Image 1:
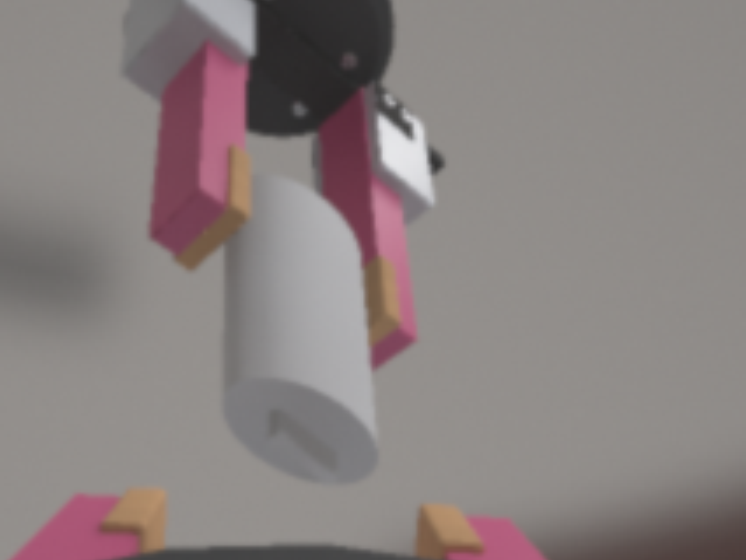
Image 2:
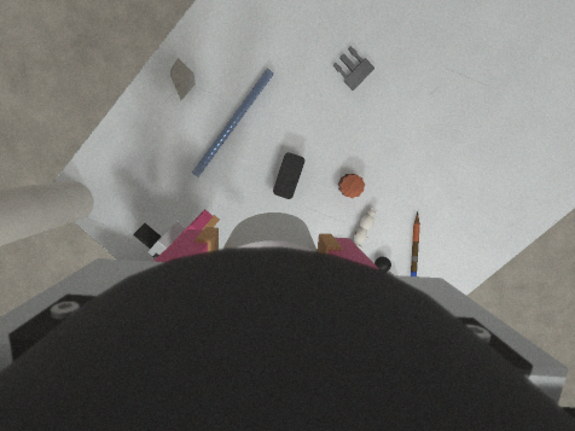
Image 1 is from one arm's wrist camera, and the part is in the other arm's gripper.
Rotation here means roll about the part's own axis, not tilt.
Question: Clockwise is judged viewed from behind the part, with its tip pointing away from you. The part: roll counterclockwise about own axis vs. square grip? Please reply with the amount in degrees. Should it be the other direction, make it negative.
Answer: 9.8
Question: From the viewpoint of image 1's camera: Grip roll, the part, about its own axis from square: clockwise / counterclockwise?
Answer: clockwise
